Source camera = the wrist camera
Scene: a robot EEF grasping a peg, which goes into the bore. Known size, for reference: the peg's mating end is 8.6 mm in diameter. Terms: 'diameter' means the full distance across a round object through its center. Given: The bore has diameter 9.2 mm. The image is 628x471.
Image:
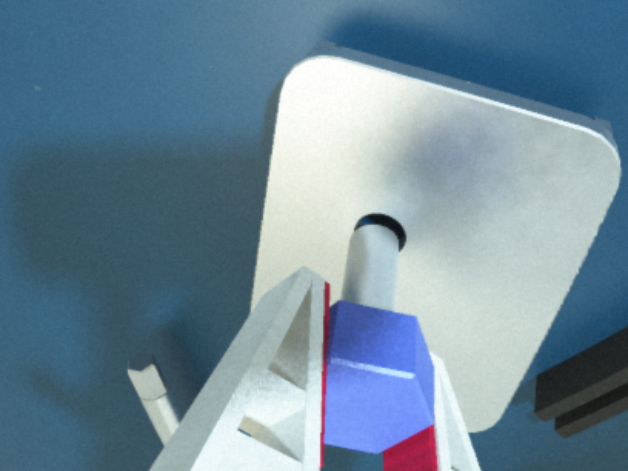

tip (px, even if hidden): [374, 243]
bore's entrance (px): [379, 235]
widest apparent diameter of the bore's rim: 53 px
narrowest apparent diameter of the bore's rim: 42 px
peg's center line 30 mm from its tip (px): [360, 373]
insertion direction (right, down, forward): [0.24, -0.41, 0.88]
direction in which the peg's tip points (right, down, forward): [0.08, -0.43, 0.90]
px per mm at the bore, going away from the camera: 4.6
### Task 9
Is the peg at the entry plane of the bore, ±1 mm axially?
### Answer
yes
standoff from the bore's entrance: 0.8 mm
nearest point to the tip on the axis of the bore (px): [379, 238]
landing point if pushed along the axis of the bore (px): [375, 240]
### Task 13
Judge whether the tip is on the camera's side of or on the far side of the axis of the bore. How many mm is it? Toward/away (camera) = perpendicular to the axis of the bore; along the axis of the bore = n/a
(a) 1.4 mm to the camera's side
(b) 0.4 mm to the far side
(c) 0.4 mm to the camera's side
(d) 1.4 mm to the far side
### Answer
d
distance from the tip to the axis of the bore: 1.5 mm
